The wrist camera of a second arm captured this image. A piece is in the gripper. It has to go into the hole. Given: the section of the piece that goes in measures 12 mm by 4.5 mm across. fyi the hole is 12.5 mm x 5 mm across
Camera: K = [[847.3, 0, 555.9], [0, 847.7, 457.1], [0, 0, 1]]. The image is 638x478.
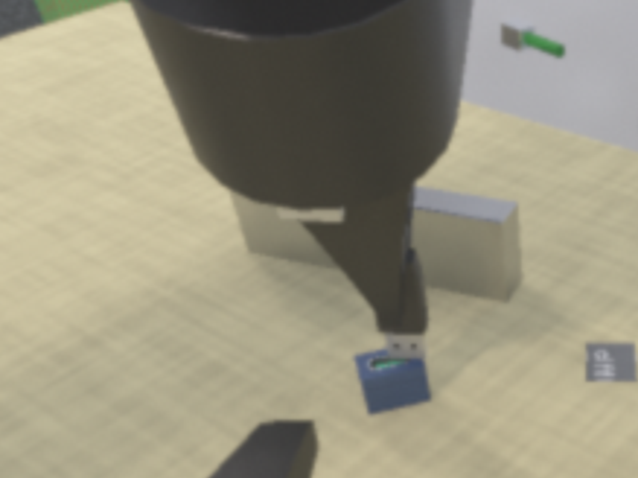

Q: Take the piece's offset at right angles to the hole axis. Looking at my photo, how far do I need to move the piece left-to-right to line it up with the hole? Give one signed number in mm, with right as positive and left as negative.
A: -6.3 mm
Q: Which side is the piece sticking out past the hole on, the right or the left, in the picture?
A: right
